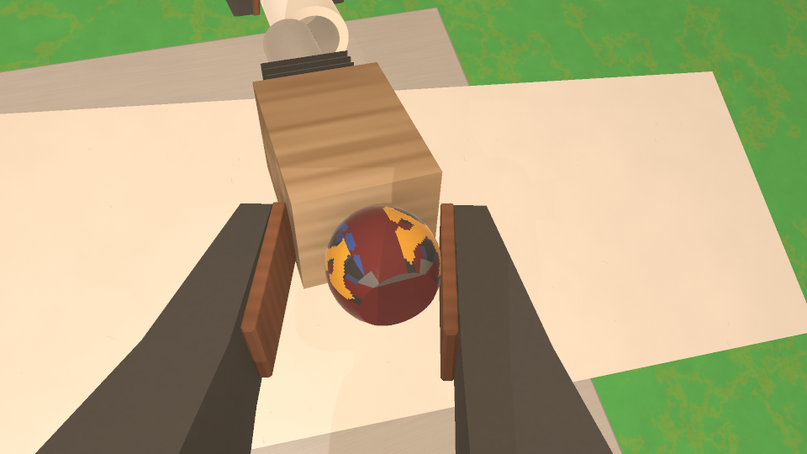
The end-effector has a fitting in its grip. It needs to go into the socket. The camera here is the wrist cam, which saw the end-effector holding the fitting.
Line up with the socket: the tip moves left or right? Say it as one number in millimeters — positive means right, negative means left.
5.5

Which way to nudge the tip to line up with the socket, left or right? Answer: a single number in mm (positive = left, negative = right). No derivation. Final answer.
-5.5

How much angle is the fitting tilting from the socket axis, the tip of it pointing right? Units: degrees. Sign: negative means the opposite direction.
0

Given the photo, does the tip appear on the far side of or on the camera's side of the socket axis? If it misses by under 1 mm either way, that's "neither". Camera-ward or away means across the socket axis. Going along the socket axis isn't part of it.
camera's side

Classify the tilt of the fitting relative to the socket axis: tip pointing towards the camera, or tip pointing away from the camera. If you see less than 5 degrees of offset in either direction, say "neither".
neither
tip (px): [288, 41]
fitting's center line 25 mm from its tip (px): [314, 103]
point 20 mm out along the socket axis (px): [336, 86]
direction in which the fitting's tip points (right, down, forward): [-0.33, -0.69, 0.64]
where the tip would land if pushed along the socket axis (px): [288, 41]
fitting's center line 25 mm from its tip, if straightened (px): [313, 101]
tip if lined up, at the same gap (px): [314, 41]
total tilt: 1 degree
